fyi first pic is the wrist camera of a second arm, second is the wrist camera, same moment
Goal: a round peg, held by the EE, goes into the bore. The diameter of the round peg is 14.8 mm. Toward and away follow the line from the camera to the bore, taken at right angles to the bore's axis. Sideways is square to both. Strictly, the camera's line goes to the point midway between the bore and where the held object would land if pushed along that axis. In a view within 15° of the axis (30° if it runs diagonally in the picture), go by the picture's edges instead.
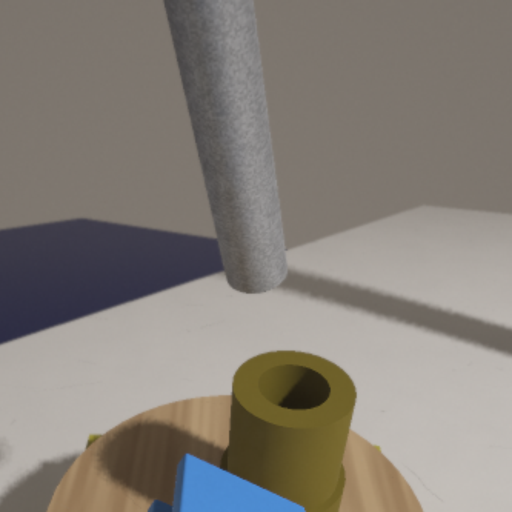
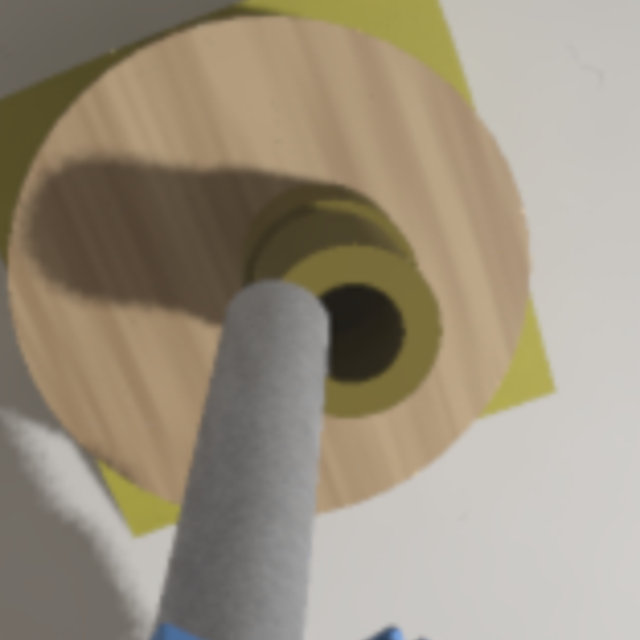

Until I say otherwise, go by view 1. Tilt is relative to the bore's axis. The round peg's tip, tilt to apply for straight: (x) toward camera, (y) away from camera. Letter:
x
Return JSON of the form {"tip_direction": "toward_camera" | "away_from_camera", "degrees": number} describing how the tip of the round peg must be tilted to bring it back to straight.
{"tip_direction": "toward_camera", "degrees": 12}
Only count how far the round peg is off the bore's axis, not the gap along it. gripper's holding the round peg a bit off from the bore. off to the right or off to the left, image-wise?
to the left
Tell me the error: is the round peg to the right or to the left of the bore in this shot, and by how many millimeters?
To the left, 11.7 millimeters
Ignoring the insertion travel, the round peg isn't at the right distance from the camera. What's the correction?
Bring it closer to the camera.
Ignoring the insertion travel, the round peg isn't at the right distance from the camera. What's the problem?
It's too far from the camera.
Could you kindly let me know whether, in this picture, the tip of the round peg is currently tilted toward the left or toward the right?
The tip is tilted toward the right.
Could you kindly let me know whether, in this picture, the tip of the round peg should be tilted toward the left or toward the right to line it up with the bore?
The tip should be tilted toward the left.
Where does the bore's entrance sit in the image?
(294, 386)
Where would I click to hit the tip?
(257, 276)
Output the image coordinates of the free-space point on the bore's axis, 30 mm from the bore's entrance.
(309, 276)
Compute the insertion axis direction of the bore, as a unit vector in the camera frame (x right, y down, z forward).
[-0.04, 0.80, 0.60]
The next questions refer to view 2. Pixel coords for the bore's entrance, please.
(352, 334)
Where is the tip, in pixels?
(276, 322)
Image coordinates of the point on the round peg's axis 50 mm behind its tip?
(238, 569)
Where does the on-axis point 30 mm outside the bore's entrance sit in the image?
(381, 400)
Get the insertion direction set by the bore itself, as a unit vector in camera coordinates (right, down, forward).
[0.00, -0.47, 0.88]
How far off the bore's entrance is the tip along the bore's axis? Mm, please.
22.3 mm
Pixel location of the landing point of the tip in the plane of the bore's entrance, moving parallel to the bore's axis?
(267, 281)
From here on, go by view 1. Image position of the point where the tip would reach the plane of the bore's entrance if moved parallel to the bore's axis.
(251, 352)
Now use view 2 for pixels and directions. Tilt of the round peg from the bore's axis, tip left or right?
right
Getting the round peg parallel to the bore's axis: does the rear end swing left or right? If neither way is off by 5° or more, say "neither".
right
